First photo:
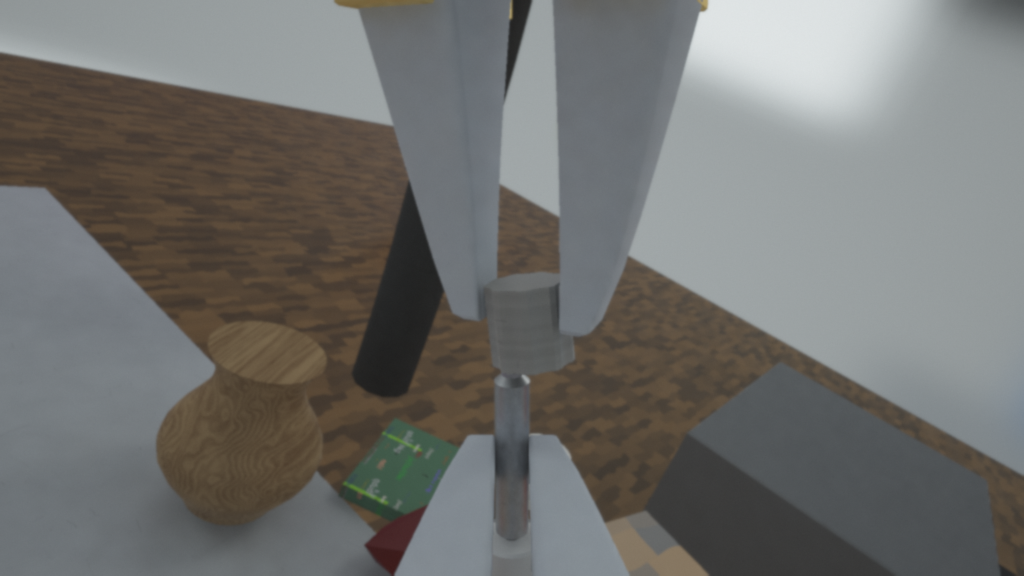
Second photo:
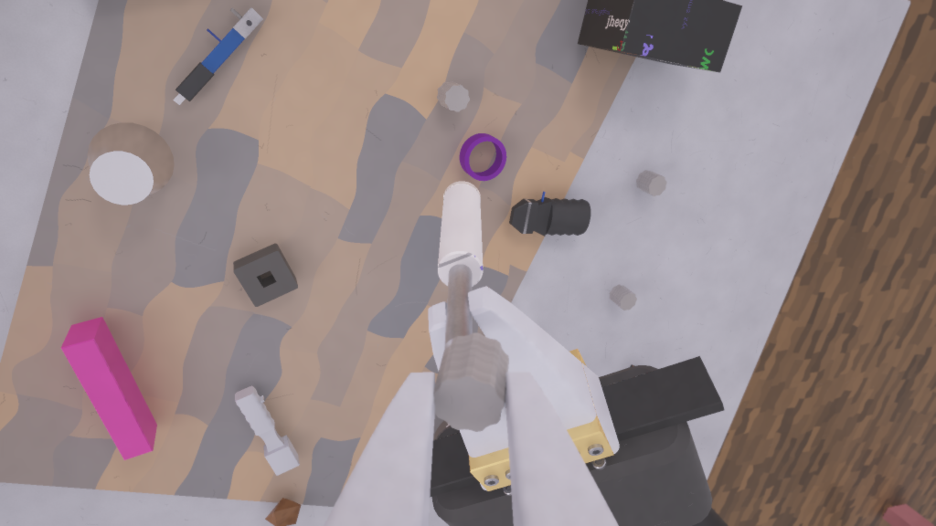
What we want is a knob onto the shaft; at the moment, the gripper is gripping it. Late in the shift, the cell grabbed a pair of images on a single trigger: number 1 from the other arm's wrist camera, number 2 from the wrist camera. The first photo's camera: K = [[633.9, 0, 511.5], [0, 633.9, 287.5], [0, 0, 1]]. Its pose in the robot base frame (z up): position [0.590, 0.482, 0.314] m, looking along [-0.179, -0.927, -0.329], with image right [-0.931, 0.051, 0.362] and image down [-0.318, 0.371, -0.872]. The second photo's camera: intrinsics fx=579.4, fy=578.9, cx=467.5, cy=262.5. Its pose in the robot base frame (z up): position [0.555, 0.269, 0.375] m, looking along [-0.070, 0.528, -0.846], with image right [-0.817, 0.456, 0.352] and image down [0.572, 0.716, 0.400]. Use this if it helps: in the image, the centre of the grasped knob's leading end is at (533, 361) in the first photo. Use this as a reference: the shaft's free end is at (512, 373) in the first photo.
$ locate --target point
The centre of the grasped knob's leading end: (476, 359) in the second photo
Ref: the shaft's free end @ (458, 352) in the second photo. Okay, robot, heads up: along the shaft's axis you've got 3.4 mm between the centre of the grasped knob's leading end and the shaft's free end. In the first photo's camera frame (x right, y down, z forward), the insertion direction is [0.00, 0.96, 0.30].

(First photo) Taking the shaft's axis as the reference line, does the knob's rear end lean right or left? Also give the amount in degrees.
Left, 6°
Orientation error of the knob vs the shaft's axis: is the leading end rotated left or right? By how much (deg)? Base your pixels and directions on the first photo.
Right, 6°
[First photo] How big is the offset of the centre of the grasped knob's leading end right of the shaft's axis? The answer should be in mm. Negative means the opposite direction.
4.5
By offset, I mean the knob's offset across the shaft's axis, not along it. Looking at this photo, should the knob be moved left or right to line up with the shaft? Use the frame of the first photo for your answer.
It should be moved left.
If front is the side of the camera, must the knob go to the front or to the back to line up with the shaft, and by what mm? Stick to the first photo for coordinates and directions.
To the back, 1.1 mm.
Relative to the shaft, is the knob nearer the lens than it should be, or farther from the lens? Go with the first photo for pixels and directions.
Nearer
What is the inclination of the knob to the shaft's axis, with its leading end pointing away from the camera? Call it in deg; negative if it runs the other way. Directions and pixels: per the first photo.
-5
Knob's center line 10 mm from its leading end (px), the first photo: (528, 314)
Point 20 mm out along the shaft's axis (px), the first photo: (512, 282)
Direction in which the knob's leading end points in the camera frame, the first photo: [0.10, 0.97, 0.22]
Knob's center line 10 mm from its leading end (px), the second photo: (471, 385)
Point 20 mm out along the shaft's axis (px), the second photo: (457, 408)
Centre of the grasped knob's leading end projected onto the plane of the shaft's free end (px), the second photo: (476, 350)
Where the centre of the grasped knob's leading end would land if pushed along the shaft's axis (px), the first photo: (533, 376)
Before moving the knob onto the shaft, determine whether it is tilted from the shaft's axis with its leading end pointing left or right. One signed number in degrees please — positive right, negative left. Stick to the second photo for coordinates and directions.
7
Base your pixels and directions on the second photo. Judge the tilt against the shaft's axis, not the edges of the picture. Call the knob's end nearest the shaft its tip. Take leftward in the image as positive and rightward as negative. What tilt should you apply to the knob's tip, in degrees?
7°
